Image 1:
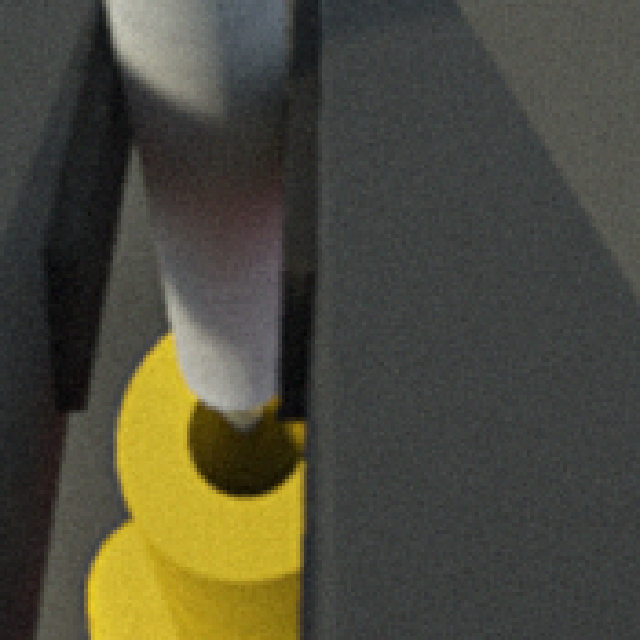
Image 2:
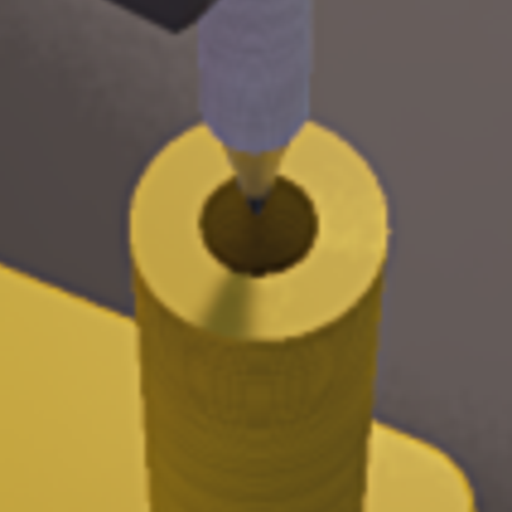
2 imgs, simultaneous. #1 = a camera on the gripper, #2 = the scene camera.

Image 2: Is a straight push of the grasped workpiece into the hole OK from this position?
Yes. It's lined up and straight, so slide it straight in.

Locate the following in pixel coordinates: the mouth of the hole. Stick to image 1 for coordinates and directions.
(247, 432)

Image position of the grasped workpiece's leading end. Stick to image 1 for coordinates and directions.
(246, 428)

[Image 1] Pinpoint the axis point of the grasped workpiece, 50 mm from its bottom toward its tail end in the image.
(211, 126)

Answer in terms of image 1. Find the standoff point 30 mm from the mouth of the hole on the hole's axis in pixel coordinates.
(225, 283)

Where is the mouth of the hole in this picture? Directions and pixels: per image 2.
(258, 223)

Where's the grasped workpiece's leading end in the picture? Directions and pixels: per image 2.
(256, 209)

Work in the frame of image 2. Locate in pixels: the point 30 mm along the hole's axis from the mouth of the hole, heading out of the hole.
(260, 32)

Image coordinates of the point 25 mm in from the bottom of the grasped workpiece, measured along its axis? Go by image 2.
(254, 53)

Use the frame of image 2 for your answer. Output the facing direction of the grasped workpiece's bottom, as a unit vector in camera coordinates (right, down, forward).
[0.01, 0.56, 0.83]

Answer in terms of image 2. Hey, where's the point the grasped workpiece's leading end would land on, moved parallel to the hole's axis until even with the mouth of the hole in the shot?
(256, 221)

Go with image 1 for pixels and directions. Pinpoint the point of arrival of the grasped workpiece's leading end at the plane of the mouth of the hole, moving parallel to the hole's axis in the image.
(247, 436)
